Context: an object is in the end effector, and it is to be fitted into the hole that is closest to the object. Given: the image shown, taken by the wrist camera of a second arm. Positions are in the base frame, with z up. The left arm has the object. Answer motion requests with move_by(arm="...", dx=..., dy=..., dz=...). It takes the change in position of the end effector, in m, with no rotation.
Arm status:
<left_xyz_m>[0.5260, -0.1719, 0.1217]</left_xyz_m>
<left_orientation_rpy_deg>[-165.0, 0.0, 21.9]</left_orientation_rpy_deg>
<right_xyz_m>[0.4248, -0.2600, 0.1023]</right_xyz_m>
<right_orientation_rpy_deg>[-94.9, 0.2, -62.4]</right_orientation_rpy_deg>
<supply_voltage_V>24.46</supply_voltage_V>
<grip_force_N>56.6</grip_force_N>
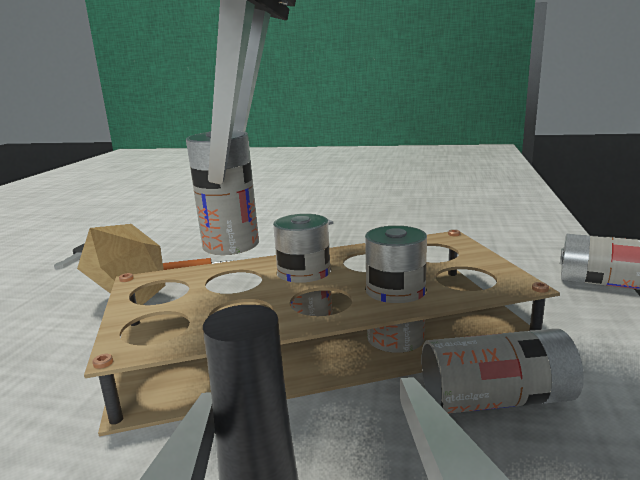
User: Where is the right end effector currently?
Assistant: [0.4248, -0.2600, 0.1023]
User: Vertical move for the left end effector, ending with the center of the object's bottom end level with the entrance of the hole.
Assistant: move_by(arm="left", dx=0.0000, dy=0.0000, dz=-0.0188)
